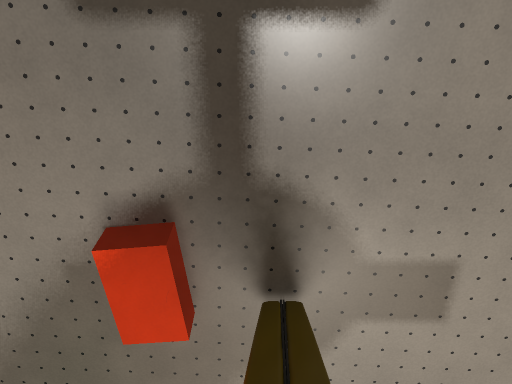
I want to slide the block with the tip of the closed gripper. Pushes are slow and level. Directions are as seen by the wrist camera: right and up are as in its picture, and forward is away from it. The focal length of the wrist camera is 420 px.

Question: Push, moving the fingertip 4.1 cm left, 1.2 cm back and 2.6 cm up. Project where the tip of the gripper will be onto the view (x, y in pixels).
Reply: [142, 229]

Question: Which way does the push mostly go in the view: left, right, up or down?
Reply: left

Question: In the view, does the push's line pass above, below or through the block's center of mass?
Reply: Above it

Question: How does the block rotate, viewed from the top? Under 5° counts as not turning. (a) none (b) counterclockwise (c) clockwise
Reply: b
